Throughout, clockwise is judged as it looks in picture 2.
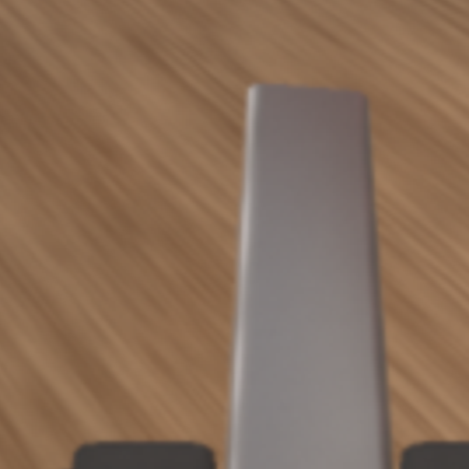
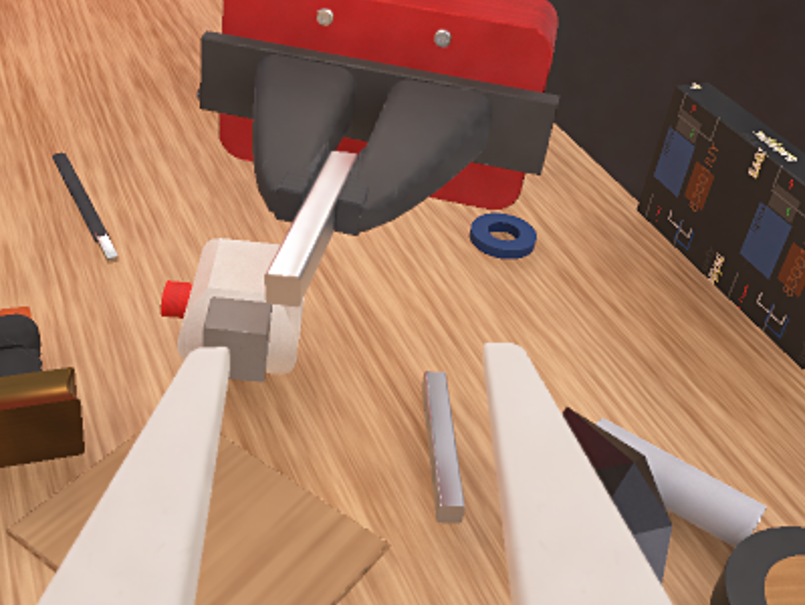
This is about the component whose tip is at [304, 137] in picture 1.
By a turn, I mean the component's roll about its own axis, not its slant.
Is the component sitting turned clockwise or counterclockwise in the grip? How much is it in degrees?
Counterclockwise, 6°
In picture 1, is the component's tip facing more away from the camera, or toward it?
Away
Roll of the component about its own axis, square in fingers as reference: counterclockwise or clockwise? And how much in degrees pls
Counterclockwise, 6°
